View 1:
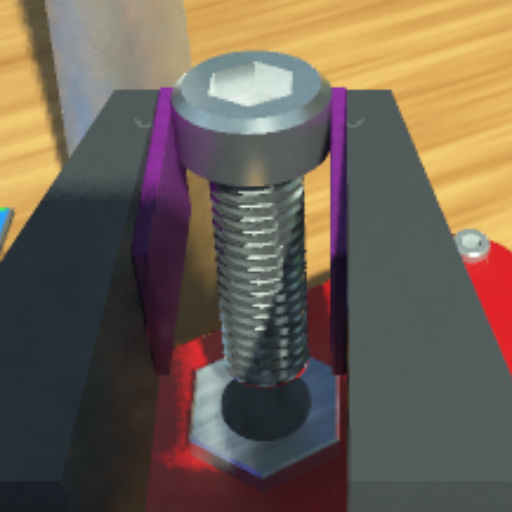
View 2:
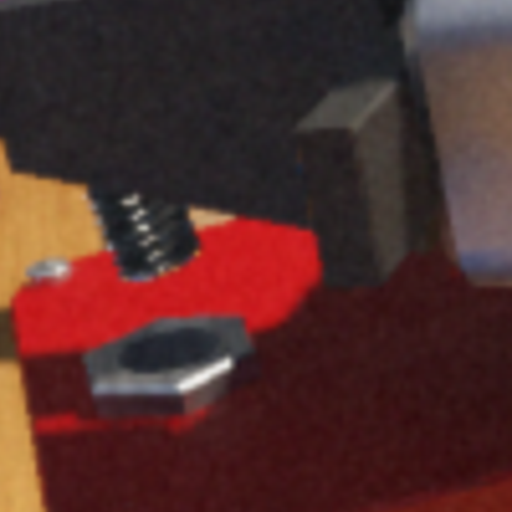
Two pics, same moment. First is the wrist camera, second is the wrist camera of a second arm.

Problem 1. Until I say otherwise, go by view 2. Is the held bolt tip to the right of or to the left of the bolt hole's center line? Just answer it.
Right
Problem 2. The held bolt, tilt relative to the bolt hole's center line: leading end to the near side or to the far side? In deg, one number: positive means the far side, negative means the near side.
-5
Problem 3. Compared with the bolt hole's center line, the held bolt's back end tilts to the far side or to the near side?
Far side
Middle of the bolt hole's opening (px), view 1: (265, 402)
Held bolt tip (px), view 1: (266, 360)
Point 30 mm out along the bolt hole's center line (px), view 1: (252, 233)
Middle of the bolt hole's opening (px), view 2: (168, 350)
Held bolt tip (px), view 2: (162, 263)
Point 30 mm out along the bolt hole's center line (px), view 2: (108, 95)
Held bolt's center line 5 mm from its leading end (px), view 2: (145, 221)
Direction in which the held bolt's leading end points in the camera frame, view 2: [0.31, 0.89, 0.32]
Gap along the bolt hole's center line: 10 mm
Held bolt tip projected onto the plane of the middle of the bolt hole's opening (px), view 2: (181, 347)
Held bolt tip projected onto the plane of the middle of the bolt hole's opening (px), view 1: (270, 411)
